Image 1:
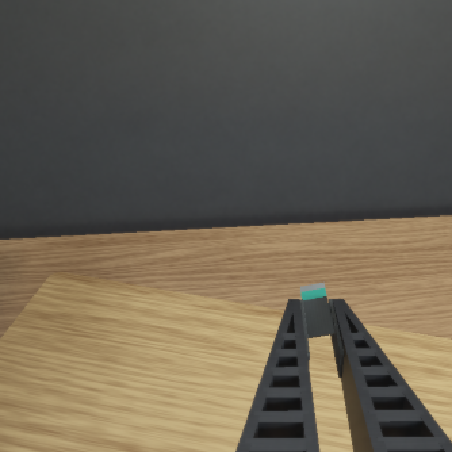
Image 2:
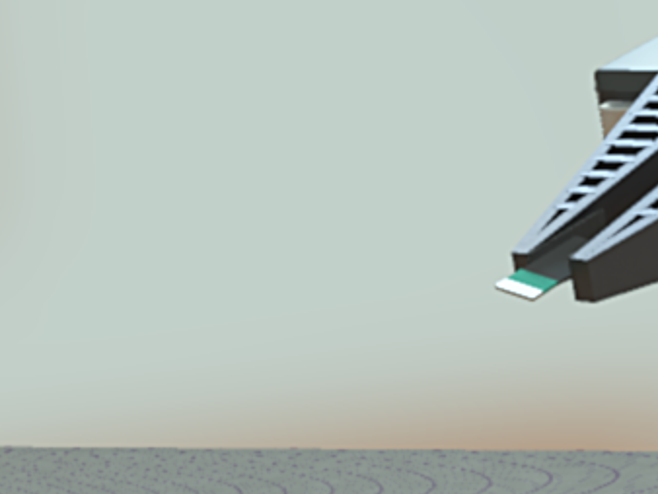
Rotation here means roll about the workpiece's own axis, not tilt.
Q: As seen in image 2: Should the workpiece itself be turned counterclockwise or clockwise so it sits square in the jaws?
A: Counterclockwise
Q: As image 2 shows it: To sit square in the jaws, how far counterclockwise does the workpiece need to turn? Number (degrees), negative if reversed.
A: 12
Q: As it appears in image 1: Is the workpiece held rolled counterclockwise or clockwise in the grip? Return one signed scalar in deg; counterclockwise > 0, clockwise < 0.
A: 12
